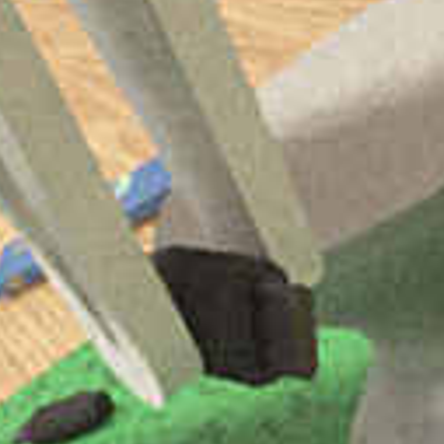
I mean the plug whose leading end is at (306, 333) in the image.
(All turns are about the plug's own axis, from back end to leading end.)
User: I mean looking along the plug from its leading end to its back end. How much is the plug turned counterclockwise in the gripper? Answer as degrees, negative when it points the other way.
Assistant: -27
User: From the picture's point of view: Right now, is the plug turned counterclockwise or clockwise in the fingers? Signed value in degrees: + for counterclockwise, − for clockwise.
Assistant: -27
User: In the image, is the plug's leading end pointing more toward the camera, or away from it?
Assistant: Toward
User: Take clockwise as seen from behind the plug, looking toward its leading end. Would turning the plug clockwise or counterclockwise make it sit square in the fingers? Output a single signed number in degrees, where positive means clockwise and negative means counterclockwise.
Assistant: 27
